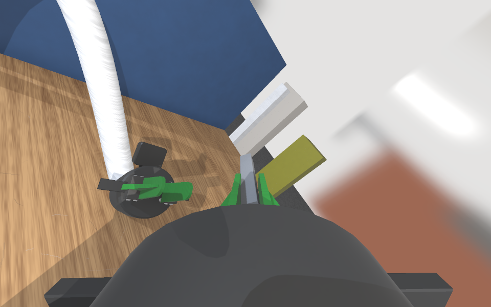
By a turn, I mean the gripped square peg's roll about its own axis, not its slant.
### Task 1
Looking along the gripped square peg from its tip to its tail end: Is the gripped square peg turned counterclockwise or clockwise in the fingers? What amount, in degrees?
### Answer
Clockwise, 15°
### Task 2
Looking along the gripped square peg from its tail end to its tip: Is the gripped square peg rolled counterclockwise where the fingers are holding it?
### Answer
Yes
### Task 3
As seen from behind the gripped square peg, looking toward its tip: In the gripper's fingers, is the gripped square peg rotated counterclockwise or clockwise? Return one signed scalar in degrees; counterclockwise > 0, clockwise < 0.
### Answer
15
